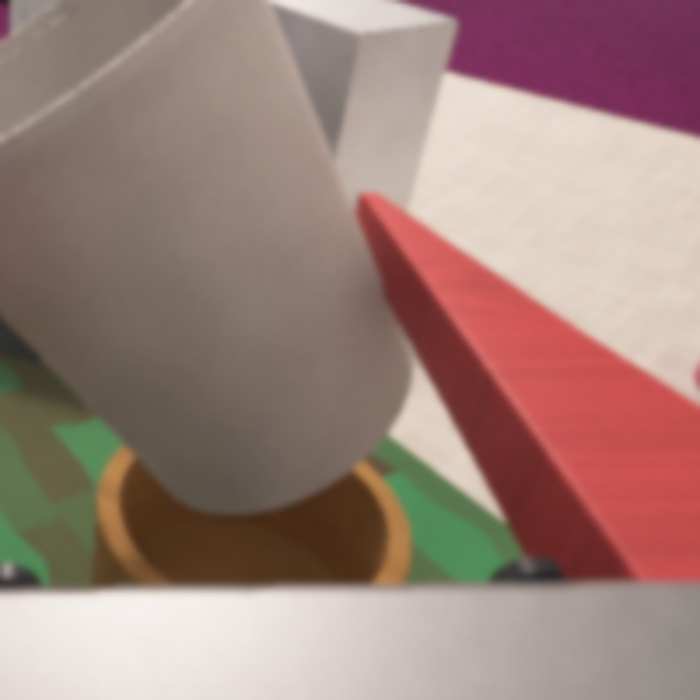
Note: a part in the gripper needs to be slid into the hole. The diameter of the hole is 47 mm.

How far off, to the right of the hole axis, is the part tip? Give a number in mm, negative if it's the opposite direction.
1

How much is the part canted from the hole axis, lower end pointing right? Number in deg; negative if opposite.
34

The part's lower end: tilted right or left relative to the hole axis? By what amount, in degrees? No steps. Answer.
Right, 34°

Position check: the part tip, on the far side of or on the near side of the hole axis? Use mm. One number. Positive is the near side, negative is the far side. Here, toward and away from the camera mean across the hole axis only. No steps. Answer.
1
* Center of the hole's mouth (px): x=251, y=507
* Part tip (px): x=275, y=404
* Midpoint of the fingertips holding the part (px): x=154, y=217
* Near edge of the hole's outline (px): x=230, y=609
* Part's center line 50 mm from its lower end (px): x=111, y=153
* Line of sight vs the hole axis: 47°
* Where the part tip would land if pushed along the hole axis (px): x=253, y=512
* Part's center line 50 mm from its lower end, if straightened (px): x=336, y=99
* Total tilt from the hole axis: 35°
